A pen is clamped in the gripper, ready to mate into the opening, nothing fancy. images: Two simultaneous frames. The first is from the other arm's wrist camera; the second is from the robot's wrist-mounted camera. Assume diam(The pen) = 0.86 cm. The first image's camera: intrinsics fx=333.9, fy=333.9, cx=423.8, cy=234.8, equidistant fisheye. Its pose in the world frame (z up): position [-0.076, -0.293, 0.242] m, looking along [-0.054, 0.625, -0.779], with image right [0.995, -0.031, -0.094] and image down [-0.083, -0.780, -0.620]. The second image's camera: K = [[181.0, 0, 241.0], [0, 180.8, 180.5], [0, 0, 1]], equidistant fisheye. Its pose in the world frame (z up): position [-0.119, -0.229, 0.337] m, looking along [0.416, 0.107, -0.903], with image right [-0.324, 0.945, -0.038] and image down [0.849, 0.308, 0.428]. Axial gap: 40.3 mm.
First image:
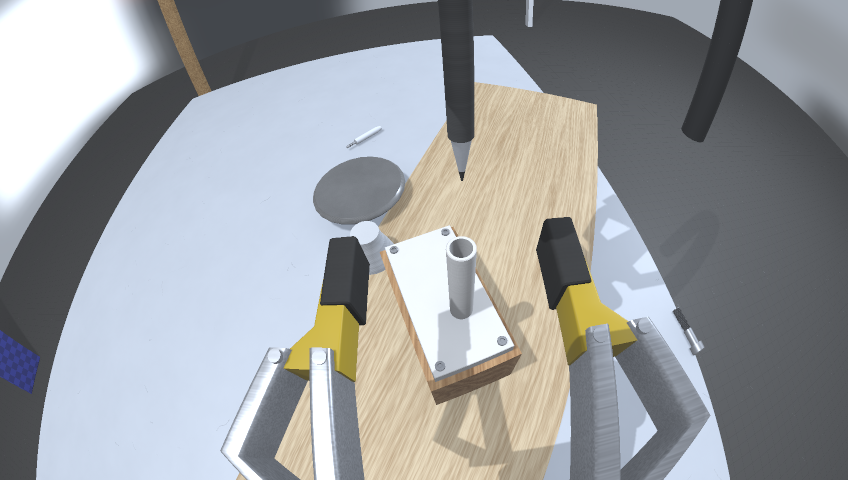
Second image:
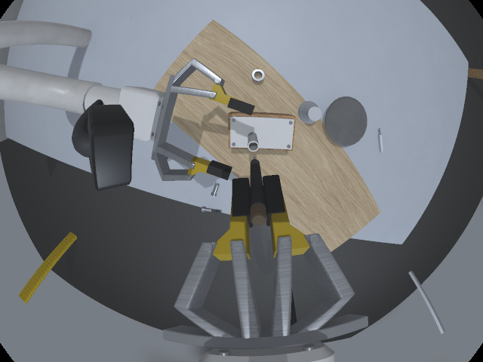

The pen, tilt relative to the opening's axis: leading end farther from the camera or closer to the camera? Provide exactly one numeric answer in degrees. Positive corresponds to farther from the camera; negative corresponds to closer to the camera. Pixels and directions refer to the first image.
0
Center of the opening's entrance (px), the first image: (461, 248)
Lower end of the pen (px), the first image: (462, 180)
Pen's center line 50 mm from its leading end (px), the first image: (457, 44)
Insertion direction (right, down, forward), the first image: [0.09, 0.62, 0.78]
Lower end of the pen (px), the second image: (254, 157)
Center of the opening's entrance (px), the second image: (253, 146)
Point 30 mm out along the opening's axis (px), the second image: (254, 153)
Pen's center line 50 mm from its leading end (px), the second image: (255, 177)
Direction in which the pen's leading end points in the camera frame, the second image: [0.04, -0.43, 0.90]
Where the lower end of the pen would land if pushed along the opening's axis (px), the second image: (253, 147)
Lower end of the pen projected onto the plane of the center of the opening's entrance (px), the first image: (462, 247)
